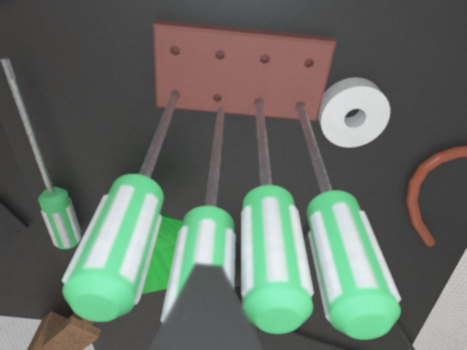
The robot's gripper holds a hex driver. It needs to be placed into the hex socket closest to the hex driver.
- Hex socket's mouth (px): (217, 98)
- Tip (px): (221, 110)
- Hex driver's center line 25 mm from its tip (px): (218, 134)
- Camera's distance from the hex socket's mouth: 18.8 cm
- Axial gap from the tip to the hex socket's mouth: 0.1 mm
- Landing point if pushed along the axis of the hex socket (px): (221, 110)
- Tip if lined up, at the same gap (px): (217, 98)
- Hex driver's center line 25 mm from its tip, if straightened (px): (218, 134)
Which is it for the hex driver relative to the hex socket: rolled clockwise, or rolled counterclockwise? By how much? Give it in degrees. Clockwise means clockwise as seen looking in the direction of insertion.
Can't tell exactly from this view: probably between 32° clockwise and 0°. I'd look again from closer, or from another side.
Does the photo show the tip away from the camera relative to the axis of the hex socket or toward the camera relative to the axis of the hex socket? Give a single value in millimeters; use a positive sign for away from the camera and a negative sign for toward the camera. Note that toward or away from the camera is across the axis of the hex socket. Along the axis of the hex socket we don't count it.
+6.3
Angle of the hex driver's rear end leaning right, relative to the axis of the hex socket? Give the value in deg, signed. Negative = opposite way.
0
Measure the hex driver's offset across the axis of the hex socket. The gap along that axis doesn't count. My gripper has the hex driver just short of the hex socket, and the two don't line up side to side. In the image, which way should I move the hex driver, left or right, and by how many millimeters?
Left, 2.7 mm
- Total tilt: 0°
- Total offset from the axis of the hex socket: 6.9 mm
